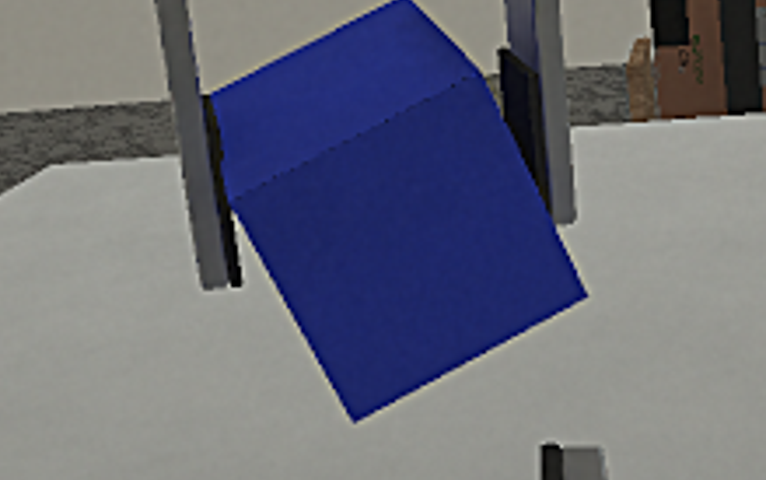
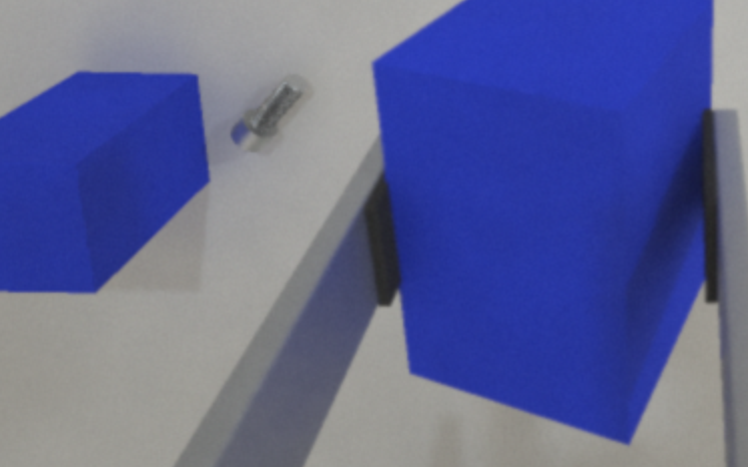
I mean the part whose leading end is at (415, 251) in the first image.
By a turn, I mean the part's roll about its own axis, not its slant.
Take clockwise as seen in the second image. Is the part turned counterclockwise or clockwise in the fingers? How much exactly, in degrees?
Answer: 19° clockwise
